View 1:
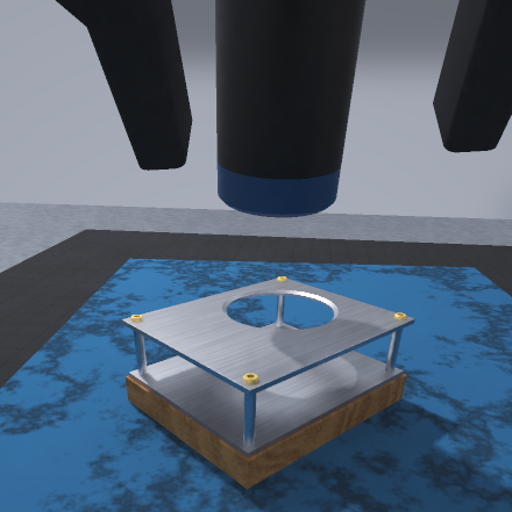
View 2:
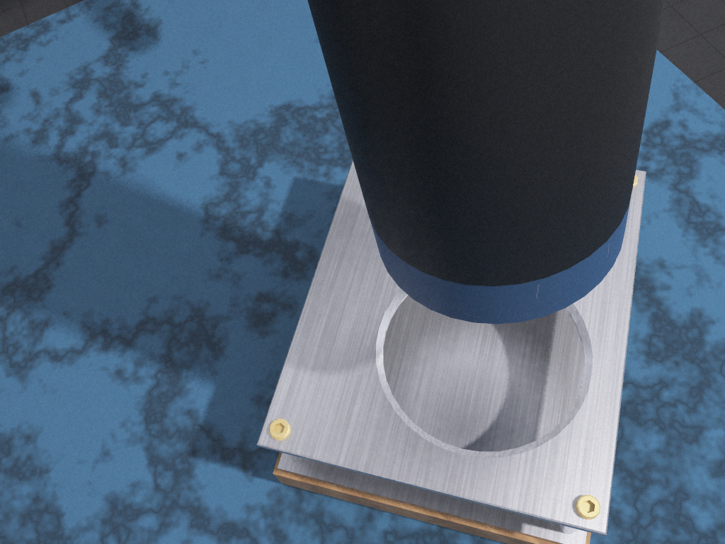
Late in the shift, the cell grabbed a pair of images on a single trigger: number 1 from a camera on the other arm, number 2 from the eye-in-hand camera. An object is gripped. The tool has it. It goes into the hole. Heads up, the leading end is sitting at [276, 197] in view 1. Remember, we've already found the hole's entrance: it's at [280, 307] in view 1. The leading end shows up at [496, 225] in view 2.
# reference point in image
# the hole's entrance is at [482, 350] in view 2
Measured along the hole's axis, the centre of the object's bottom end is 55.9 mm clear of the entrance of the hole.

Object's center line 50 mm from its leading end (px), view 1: [285, 66]
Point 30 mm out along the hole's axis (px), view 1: [283, 251]
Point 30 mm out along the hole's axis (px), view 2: [489, 306]
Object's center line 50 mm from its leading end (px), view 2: [485, 43]
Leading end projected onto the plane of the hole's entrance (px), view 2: [482, 323]
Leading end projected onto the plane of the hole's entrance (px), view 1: [271, 312]
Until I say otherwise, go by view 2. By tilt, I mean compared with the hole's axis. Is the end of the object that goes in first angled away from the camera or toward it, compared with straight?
toward
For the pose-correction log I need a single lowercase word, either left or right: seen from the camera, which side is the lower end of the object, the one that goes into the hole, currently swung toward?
right
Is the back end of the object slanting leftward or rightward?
It slants leftward.
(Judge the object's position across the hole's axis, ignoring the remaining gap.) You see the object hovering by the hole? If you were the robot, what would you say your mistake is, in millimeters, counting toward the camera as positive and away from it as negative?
-8.4 mm
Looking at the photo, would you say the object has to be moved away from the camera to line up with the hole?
No
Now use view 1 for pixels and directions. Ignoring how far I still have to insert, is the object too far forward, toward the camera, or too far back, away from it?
It's too far forward.
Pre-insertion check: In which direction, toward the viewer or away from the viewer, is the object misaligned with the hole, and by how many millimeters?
Toward the viewer, 7.1 mm
